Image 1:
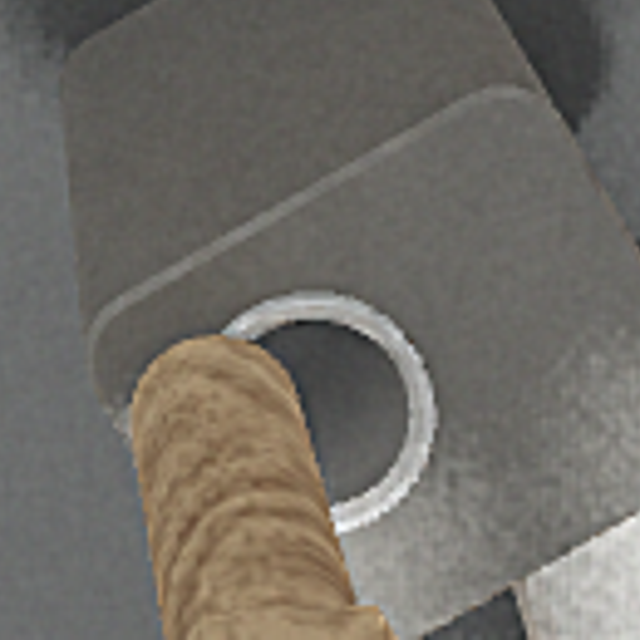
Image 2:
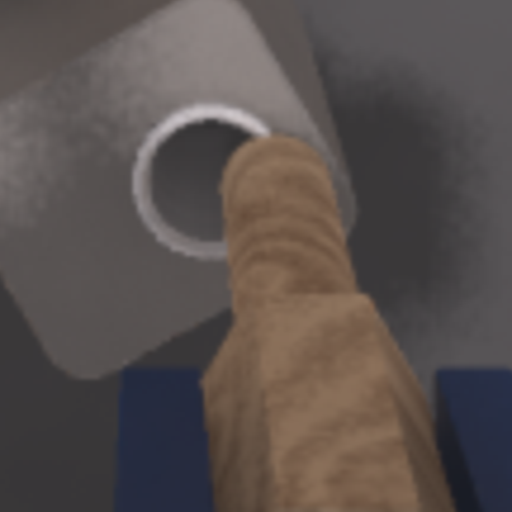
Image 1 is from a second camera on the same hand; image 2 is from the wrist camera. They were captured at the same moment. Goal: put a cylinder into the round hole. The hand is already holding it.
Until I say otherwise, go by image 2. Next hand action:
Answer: Move the cylinder 10 mm to the left and 2 mm toward the viewer. Then slide it straight in.
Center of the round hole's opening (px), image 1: (315, 420)
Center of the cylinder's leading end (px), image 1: (215, 417)
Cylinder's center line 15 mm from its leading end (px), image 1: (237, 515)
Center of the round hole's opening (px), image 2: (211, 184)
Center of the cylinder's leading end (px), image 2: (276, 189)
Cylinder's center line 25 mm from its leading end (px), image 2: (293, 291)
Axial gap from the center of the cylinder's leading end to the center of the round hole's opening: 0 mm
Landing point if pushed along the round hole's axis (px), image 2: (276, 187)
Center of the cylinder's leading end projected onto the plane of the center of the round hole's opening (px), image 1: (214, 415)

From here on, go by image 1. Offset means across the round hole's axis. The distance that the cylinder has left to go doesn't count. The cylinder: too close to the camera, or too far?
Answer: Too close

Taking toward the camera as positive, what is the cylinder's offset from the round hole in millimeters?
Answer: 3 mm
